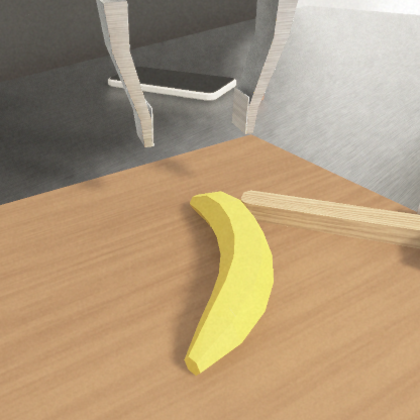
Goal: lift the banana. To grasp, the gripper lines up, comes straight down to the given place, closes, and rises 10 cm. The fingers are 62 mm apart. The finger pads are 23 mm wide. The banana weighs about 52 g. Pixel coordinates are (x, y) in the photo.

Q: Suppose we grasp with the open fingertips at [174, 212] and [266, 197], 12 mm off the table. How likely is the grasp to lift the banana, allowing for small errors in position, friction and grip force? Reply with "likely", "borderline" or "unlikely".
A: borderline
